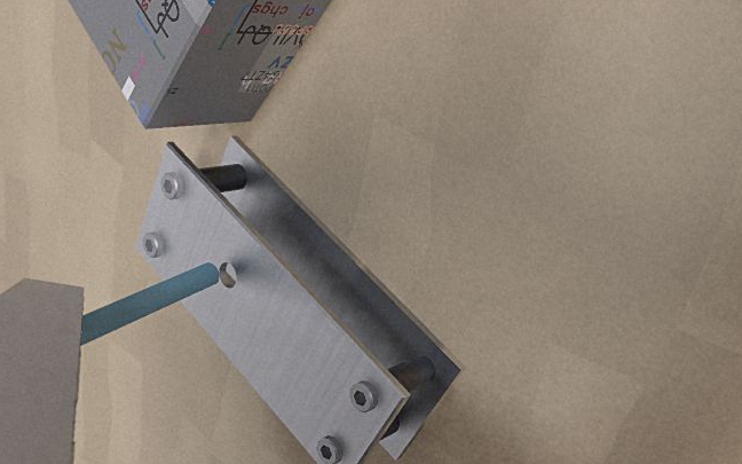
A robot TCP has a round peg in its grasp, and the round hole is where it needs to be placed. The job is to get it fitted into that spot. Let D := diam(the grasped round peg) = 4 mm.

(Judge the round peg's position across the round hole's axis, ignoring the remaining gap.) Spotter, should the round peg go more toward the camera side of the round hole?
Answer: Yes
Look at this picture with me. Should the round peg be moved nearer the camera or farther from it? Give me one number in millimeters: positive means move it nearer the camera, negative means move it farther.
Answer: +1.1 mm
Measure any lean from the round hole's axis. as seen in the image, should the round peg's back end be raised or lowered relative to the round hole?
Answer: it should be raised.
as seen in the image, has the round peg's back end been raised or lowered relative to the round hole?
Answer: it's been lowered.
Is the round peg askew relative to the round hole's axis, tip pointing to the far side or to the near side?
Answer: Far side
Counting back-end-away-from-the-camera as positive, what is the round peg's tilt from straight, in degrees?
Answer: -6 degrees
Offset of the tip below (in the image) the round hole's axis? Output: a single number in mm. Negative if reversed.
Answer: -1.1
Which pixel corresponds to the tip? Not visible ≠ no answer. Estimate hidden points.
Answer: (212, 272)
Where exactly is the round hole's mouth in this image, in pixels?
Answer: (227, 275)
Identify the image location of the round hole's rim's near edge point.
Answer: (235, 273)
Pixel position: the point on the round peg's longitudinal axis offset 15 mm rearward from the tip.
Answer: (150, 300)
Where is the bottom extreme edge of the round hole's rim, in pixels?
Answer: (231, 288)
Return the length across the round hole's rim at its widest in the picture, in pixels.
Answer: 26 px
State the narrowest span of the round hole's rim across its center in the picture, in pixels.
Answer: 16 px
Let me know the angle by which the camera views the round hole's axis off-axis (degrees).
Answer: 52°
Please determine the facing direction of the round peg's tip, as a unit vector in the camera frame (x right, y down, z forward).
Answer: [0.54, -0.36, 0.76]
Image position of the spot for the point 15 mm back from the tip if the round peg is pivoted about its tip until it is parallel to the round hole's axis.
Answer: (140, 290)
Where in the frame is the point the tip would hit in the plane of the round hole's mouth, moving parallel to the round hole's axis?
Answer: (222, 270)
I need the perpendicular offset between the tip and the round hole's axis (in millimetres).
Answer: 1.5 mm
